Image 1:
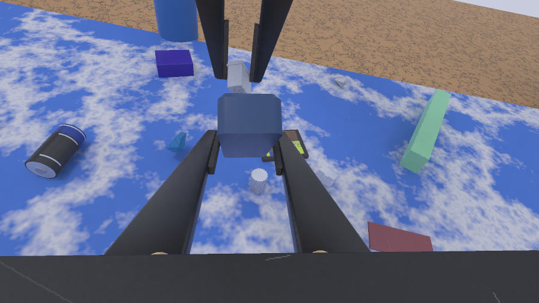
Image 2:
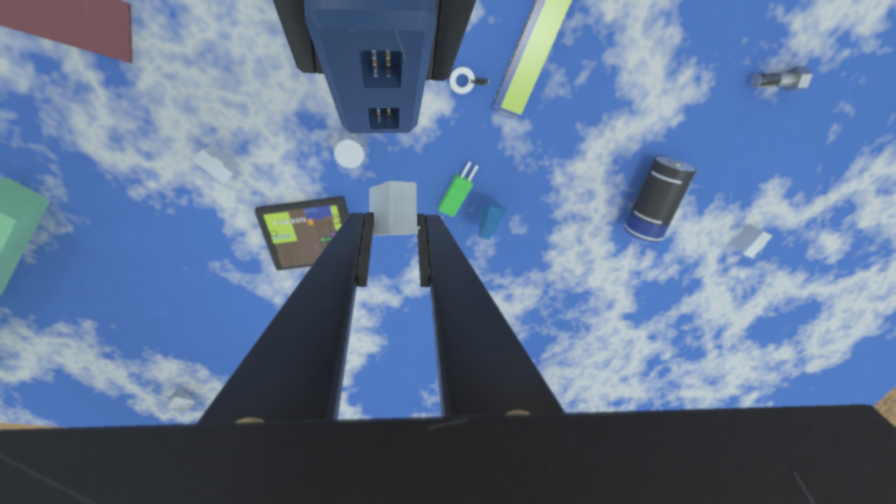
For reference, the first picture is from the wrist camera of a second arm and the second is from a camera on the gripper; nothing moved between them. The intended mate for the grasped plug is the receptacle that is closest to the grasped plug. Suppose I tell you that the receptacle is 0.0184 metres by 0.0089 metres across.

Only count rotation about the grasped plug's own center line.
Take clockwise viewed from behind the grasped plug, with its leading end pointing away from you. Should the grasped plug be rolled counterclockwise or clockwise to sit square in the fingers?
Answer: counterclockwise
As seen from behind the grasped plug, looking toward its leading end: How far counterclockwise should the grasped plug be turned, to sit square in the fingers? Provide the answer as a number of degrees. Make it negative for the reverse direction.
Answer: 22
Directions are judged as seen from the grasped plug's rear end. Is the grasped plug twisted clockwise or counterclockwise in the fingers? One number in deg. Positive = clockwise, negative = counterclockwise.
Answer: 22
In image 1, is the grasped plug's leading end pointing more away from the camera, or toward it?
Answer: toward
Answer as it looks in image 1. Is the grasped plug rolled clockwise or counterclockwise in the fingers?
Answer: counterclockwise
